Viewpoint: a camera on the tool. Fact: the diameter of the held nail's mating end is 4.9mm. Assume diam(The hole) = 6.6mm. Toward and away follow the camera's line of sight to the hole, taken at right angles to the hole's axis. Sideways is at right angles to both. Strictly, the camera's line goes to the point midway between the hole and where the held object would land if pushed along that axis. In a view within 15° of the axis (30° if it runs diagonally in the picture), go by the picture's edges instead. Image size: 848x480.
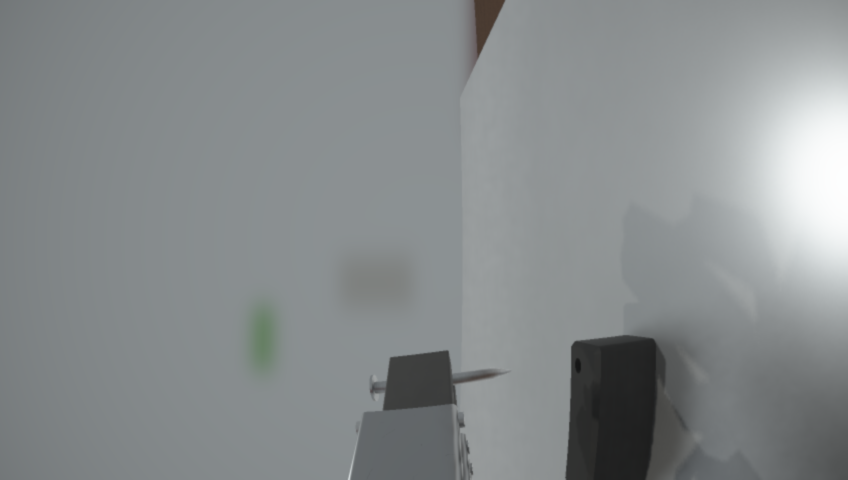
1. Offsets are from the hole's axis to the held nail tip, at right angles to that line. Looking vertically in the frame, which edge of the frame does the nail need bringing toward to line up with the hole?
The bottom edge
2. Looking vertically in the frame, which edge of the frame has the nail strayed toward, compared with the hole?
The top edge
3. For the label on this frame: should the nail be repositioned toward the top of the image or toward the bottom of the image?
Bottom
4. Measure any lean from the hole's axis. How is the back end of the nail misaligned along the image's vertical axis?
Tilted down
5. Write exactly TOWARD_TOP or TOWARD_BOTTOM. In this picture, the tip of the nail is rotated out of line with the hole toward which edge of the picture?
TOWARD_TOP
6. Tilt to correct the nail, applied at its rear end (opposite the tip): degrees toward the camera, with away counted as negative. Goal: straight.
5.8°
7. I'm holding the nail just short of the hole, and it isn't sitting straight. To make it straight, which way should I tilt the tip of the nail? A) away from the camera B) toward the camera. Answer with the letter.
A
